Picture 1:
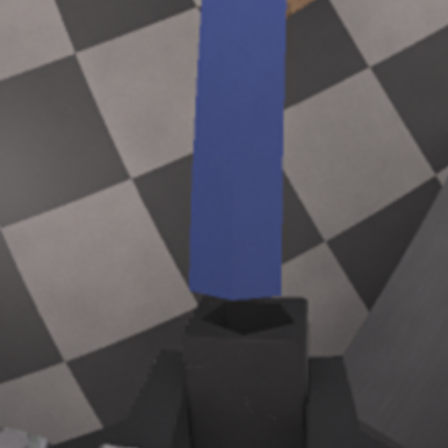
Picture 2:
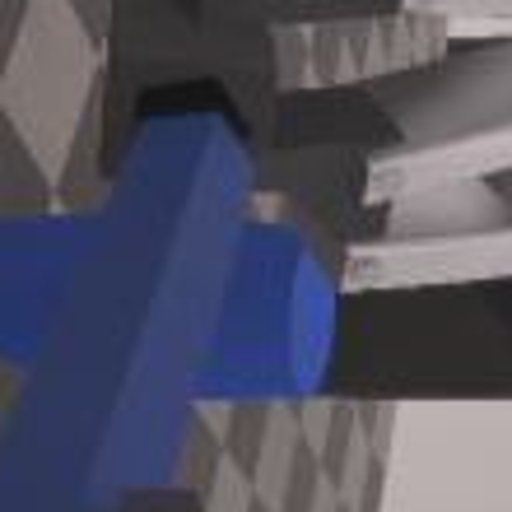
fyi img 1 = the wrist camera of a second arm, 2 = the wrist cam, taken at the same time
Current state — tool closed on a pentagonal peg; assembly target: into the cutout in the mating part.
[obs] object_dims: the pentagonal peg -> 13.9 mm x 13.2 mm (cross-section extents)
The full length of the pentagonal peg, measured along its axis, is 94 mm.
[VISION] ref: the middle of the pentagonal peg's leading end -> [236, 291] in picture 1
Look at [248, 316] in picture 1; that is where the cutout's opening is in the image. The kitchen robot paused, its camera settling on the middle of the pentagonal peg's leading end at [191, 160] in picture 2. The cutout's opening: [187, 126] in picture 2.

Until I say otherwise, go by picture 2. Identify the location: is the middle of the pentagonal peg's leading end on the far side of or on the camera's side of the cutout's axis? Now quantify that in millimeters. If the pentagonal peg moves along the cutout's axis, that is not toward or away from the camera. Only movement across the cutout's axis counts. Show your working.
Picture 2: leading end at [191, 160], cutout at [187, 126]
Picture 1: leading end at [236, 291], cutout at [248, 316]
Let g be the gap along the axis, d the offset away from picture 2's camera, and s the offset to the right in picture 2
s ≈ 0.3 mm
In picture 2 it looks 4.0 mm out along the axis: 0.51 g + 0.86 d = 4.0
In picture 1 it looks 4.2 mm out along the axis: 0.92 g - 0.01 d - 0.4 s = 4.2
Solving: g = 4.7 mm, d = 1.9 mm
Answer: 1.9 mm to the far side

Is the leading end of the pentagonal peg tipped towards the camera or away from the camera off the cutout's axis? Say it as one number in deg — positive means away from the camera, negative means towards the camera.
3

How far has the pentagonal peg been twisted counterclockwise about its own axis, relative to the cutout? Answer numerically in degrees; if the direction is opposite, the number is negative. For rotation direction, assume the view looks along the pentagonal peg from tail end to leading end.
2

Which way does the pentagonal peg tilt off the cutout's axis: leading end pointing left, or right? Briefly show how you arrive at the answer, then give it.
Leading end at [191, 160]
50 mm back along its center line: [92, 432]
If it were straight, that would be at [202, 457]
The difference has a component of 108.9 px left
At about 12.32 px/mm, that's 108.9 / 12.32 = 8.8 mm
Its tail end leans asin(8.8 / 50) = 10° that way, so its leading end points right
Answer: Right
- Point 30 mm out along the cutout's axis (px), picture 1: [244, 138]
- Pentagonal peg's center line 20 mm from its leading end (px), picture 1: [238, 170]
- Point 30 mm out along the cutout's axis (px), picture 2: [192, 277]
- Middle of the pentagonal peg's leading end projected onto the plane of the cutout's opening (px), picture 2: [190, 139]
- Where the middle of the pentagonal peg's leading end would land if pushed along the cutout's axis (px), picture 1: [237, 317]
